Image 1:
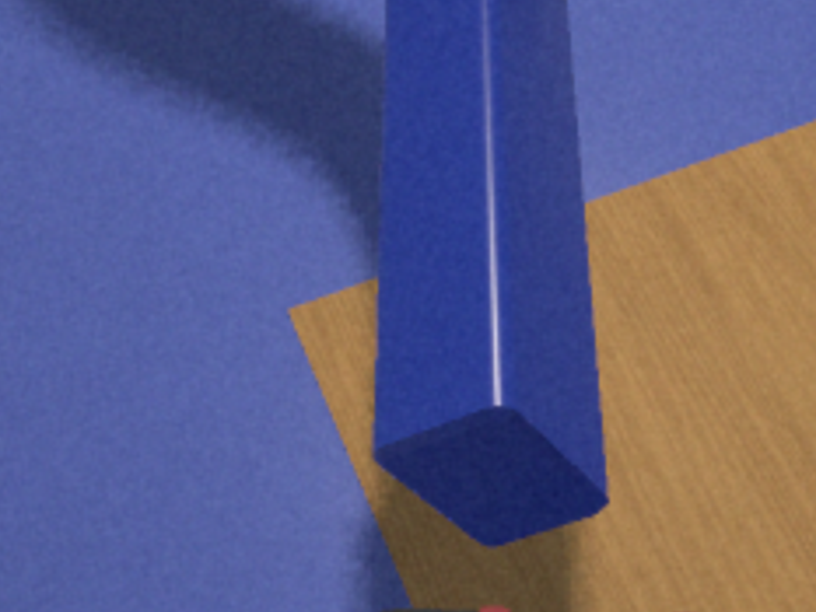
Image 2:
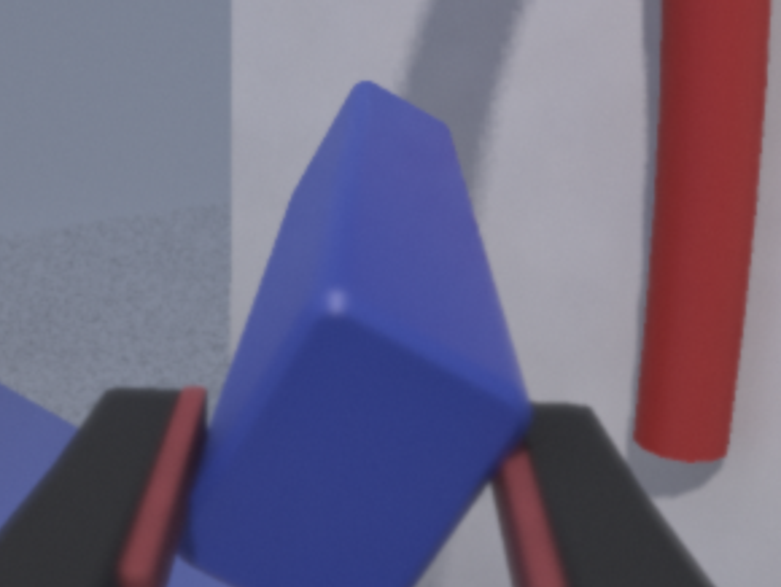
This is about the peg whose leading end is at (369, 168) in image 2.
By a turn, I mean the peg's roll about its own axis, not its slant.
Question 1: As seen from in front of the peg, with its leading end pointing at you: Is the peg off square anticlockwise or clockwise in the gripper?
anticlockwise
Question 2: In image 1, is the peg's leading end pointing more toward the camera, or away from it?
toward
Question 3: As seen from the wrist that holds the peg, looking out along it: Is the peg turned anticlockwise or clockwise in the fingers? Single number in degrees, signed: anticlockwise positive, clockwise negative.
-28
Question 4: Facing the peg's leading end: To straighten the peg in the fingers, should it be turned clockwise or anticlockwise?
clockwise
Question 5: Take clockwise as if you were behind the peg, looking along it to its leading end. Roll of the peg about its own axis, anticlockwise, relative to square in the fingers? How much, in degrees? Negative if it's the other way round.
-28
